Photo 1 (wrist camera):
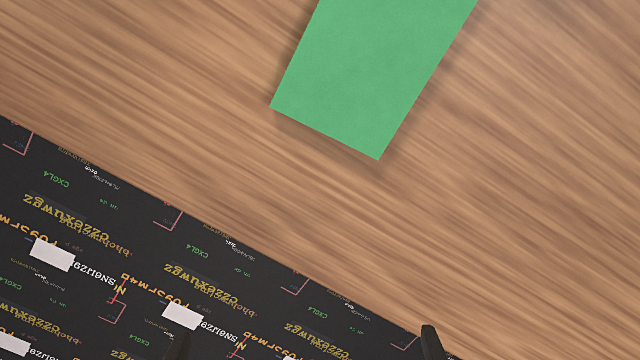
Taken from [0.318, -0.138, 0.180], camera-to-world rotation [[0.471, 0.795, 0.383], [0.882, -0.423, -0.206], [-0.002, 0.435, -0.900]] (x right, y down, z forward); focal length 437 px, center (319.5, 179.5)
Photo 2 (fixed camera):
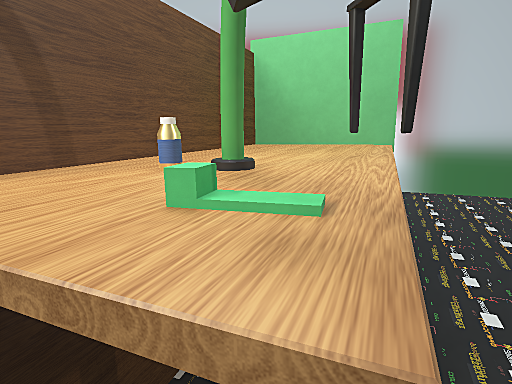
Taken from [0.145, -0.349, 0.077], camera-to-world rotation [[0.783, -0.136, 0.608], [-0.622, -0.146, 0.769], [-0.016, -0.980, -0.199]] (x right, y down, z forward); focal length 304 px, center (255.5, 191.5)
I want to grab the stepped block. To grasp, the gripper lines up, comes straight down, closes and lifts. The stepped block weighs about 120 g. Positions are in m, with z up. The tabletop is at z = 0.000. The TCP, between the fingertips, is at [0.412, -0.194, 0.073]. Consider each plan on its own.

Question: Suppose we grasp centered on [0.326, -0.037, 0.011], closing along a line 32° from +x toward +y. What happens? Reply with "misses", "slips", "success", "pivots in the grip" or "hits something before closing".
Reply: hits something before closing

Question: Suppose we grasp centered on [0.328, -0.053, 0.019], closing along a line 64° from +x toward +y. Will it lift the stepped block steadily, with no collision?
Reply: No.

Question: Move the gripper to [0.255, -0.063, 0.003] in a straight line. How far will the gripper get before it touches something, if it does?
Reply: About 0.157 m
